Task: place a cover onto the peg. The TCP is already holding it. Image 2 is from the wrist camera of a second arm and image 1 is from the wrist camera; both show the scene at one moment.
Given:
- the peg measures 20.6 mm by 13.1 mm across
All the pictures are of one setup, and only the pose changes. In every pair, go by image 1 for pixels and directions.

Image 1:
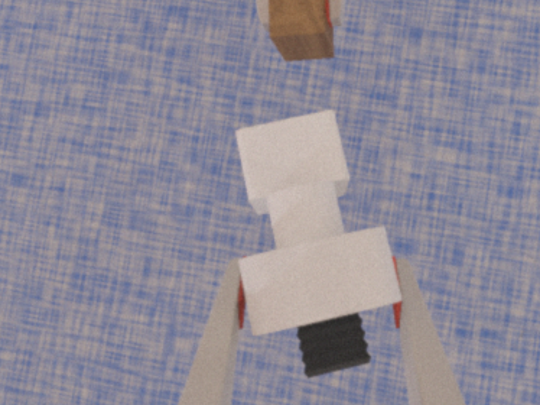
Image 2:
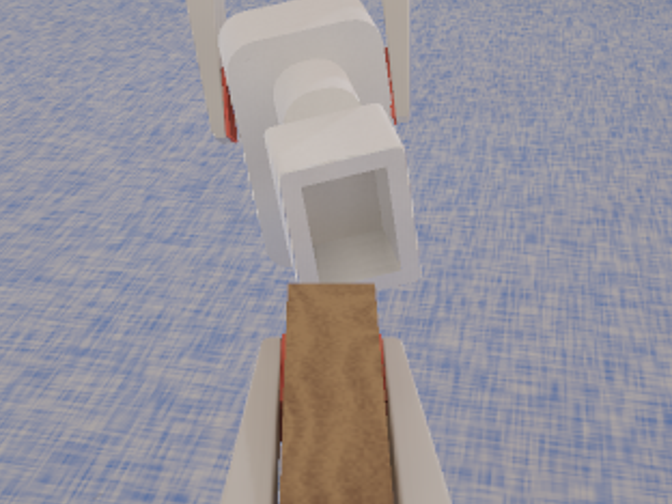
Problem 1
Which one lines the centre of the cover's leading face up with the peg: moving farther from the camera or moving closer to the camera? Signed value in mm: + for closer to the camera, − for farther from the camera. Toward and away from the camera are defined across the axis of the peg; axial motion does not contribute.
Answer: -3.7

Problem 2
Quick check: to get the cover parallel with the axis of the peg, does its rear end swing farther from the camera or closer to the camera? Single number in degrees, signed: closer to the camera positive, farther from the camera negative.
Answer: -2

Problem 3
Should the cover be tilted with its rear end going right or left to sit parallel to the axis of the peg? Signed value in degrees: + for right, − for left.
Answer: -11

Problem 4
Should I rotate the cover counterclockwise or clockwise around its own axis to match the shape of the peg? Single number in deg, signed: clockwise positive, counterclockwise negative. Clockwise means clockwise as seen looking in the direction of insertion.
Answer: -9

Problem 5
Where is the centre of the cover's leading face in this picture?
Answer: (286, 134)

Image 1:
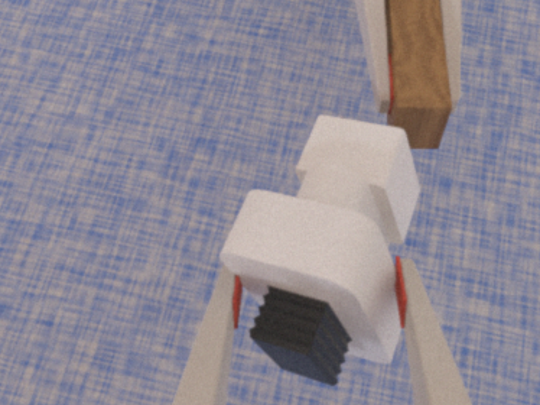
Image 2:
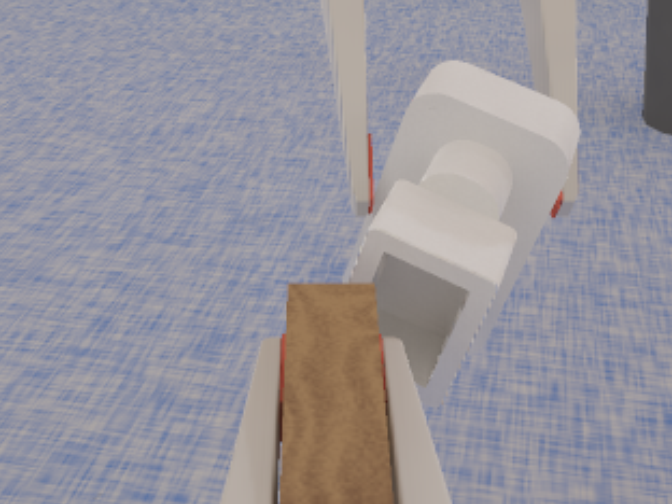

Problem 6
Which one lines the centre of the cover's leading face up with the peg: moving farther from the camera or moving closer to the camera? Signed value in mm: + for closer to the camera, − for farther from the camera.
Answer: 0.3

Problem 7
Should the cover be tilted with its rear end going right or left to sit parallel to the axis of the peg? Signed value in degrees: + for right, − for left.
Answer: 20

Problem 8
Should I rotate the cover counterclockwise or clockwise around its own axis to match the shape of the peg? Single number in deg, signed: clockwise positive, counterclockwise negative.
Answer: 16

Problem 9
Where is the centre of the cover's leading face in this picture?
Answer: (371, 154)

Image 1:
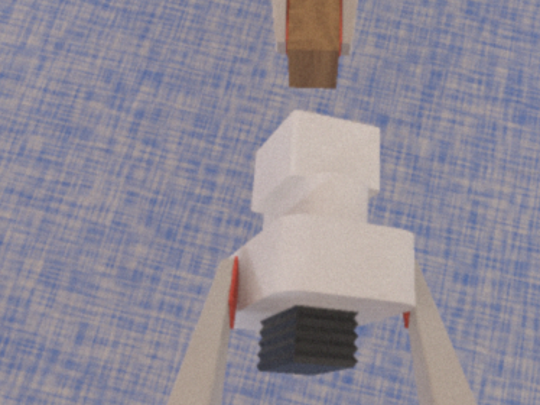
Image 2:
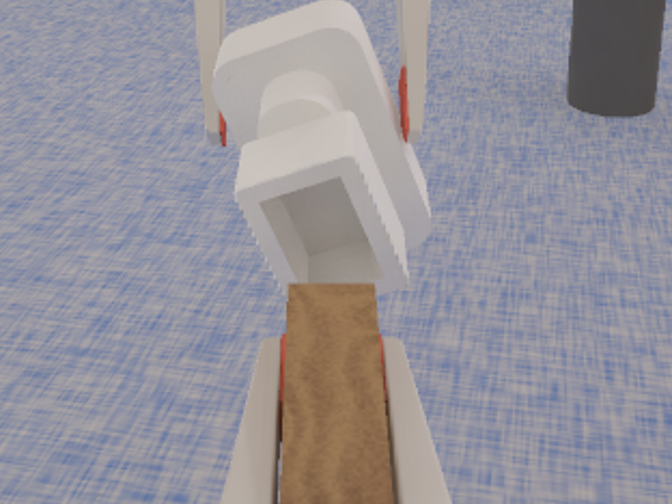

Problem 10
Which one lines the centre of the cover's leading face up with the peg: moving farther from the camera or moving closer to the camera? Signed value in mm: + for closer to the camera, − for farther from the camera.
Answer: -2.9

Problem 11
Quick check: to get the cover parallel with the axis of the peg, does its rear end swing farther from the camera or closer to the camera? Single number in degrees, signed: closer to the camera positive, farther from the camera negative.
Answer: 0

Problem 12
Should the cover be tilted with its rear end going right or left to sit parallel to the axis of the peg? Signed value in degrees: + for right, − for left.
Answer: 1

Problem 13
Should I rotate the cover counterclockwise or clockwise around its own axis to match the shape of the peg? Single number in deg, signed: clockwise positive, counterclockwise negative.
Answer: -21

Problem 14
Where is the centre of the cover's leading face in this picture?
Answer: (315, 141)

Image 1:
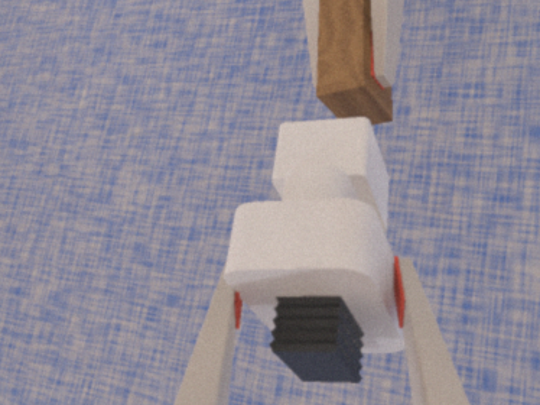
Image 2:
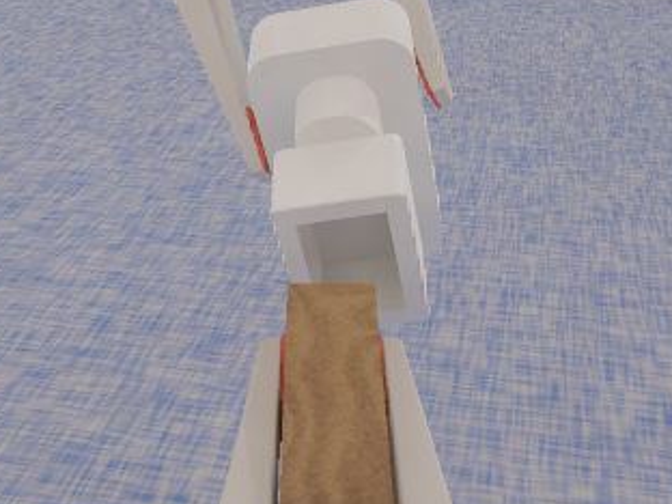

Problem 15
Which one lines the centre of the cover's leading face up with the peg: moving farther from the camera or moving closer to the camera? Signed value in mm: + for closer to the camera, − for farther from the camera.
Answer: -1.4

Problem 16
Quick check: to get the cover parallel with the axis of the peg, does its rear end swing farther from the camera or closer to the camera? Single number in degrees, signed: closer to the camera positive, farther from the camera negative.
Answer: -7

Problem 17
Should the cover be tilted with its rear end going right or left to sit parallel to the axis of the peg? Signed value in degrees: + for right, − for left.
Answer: 4

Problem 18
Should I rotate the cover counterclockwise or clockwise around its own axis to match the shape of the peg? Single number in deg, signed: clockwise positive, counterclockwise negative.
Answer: -11

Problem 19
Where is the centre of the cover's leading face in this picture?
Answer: (337, 152)

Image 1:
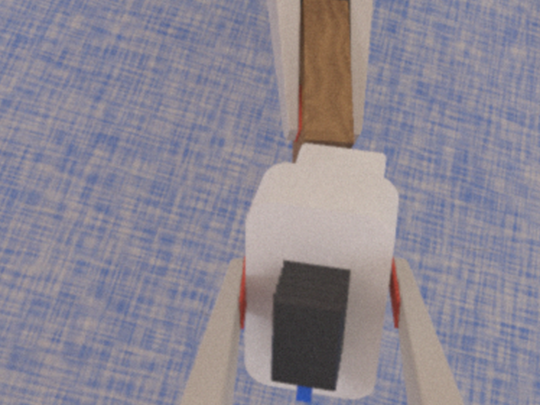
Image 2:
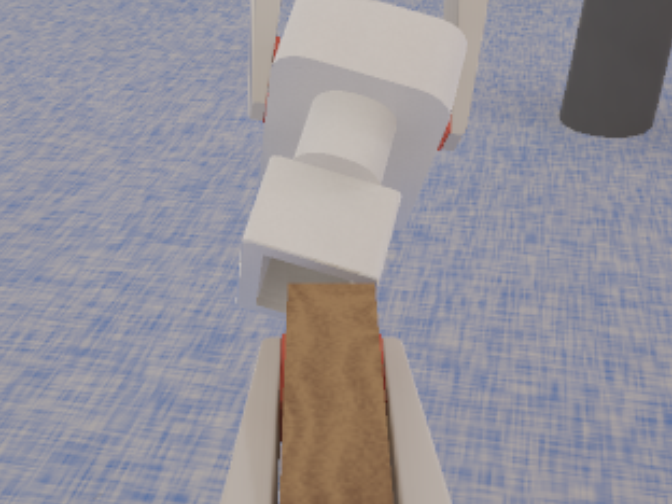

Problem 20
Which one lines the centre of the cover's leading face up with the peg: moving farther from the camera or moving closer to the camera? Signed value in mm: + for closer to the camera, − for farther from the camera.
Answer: 0.9

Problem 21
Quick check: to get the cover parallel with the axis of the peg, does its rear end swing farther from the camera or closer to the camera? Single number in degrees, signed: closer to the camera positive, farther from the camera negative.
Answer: -32

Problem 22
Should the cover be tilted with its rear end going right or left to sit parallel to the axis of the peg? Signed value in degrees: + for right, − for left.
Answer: 9

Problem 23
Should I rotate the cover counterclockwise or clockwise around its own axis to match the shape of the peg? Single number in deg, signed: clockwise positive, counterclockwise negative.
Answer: 10

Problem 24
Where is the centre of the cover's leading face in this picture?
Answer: (339, 194)

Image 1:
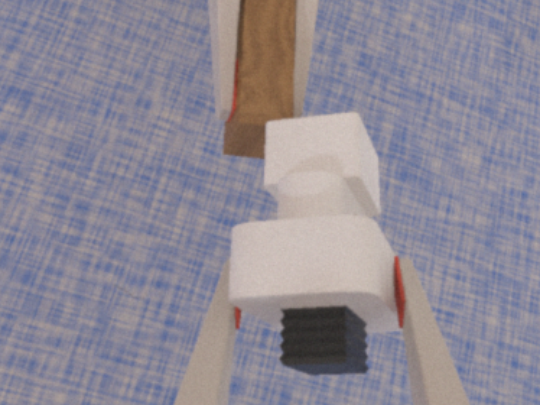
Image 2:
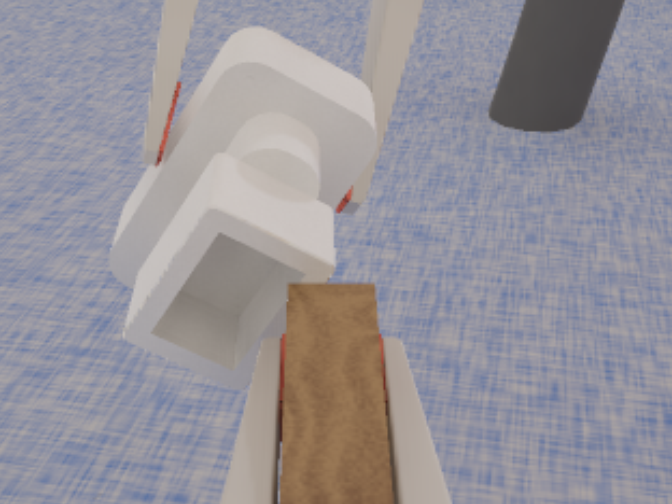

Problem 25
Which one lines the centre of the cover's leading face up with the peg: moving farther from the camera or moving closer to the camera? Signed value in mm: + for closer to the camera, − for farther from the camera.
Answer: -1.8

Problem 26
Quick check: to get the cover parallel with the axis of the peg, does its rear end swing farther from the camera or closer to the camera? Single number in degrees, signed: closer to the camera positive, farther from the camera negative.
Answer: 0

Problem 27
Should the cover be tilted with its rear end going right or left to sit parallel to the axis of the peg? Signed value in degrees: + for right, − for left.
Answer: 0

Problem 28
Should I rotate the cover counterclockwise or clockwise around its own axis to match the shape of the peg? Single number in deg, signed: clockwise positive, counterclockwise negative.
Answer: 31

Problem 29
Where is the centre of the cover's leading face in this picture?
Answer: (325, 141)
